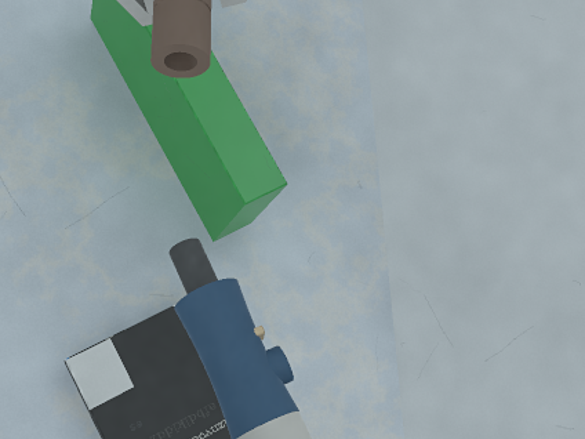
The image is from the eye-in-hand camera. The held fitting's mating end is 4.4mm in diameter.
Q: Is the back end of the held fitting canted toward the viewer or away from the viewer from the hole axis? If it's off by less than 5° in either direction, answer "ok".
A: ok
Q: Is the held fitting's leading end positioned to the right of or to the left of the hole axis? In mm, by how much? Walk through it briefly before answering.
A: Tip at (183,246), hole at (180,61)
Gap along the axis ≈ 30.6 mm
Pushed straight in, it lands at (189,46)
Its miss has a component of 8.3 px to the right
Scale that way ≈ 6.86 px/mm
Offset = 8.3 / 6.86 = 1.2 mm
=> Right, 1.2 mm
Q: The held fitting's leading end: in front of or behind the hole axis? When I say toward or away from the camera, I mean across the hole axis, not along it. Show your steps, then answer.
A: Tip at (183,246), hole at (180,61)
Gap along the axis ≈ 30.6 mm
Pushed straight in, it lands at (189,46)
Its miss has a component of 15.3 px toward the viewer
Scale that way ≈ 3.96 px/mm
Offset = 15.3 / 3.96 = 3.9 mm
=> In front
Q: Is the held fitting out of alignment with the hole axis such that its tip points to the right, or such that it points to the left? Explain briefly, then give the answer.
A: Tip at (183,246)
20 mm back along its center line: (248,387)
If it were straight, that would be at (179,402)
The difference has a component of 68.4 px to the right
At about 8.29 px/mm, that's 68.4 / 8.29 = 8.3 mm
Its back end leans asin(8.3 / 20) = 25° that way, so its tip points to the left
=> Left
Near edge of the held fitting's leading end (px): (184,239)
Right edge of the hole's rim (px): (197,62)
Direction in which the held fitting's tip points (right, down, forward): [-0.41, -0.85, 0.33]
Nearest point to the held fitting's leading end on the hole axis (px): (174,256)
